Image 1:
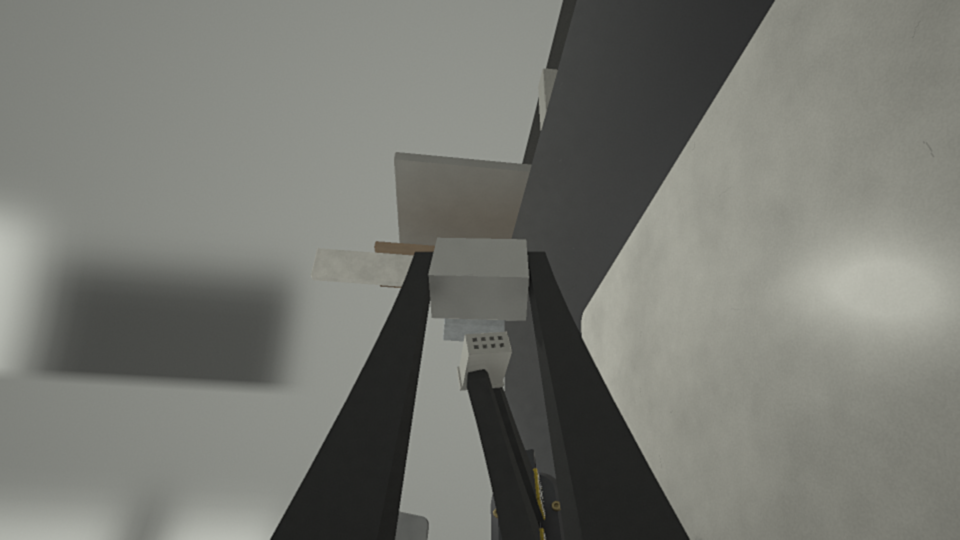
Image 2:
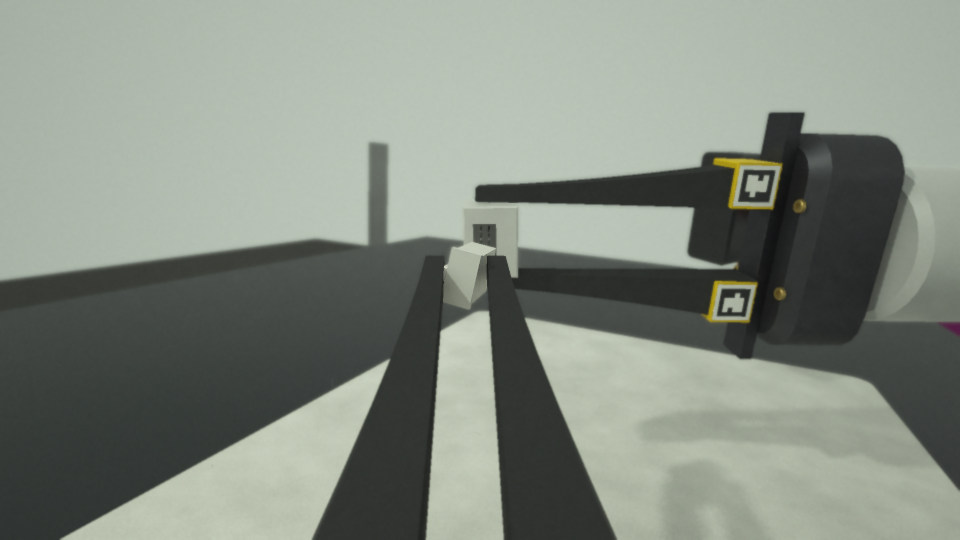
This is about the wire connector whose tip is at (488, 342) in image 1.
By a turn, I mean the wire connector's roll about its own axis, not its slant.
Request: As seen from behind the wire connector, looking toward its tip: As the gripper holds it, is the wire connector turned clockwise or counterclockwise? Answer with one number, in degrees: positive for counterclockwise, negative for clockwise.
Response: -13
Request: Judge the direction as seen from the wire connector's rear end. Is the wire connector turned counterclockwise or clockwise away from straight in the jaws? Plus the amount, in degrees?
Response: 13° clockwise
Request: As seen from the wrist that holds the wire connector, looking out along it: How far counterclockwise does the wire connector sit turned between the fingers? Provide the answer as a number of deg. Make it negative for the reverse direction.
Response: -13
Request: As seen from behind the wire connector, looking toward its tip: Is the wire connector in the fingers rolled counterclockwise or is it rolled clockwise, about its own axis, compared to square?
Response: Clockwise
